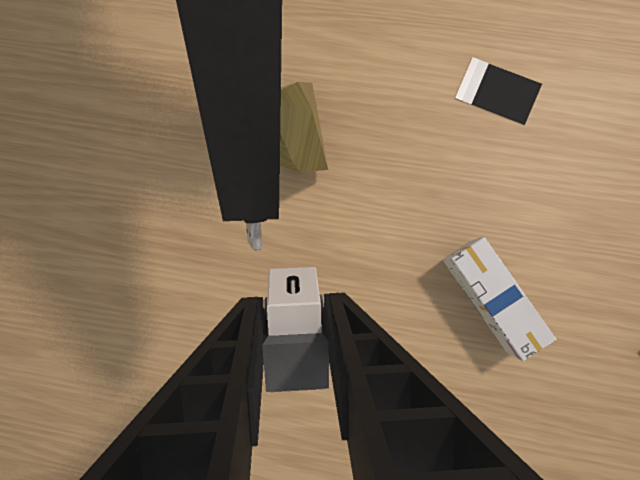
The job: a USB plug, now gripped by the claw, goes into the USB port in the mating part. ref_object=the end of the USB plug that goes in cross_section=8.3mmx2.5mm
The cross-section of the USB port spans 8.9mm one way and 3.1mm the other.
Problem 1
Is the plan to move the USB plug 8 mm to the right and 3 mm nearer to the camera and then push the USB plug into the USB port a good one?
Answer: Not yet. Tilt the USB plug's tail end 8 degrees nearer to the camera, pivoting on its tip. Twist it 14 degrees clockwise, as seen from its tail end. Then make that move, and push it straight in.
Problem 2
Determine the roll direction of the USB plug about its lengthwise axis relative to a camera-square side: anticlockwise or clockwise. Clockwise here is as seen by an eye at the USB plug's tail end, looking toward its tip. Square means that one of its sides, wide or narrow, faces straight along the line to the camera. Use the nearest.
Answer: Anticlockwise
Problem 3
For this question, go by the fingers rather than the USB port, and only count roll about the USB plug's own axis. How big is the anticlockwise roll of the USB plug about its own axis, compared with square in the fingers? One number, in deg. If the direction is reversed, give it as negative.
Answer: 14
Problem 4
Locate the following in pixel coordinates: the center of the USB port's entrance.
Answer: (293, 284)
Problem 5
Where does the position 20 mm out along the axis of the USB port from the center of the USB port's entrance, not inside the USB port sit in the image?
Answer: (289, 204)
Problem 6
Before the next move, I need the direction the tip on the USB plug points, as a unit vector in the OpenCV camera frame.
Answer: [0.06, 0.95, 0.29]
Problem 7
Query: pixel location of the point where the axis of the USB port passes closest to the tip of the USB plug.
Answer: (291, 249)
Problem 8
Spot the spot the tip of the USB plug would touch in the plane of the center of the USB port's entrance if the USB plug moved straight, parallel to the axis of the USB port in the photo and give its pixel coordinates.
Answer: (257, 280)
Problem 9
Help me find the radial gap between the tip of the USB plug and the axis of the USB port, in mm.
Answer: 9 mm
